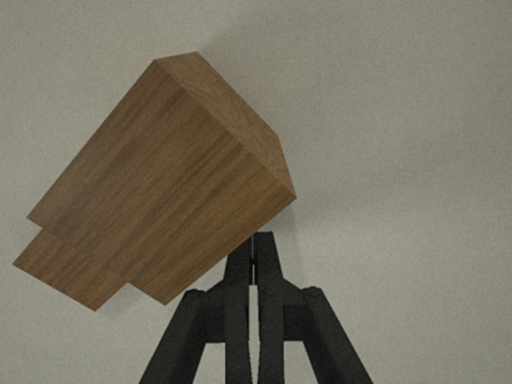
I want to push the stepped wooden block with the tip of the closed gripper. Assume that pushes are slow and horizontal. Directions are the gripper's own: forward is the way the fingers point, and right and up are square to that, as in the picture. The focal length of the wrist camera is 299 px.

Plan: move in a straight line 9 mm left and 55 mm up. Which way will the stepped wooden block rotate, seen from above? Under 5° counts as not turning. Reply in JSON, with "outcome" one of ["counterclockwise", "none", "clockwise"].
{"outcome": "counterclockwise"}

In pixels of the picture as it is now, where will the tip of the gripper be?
(228, 144)
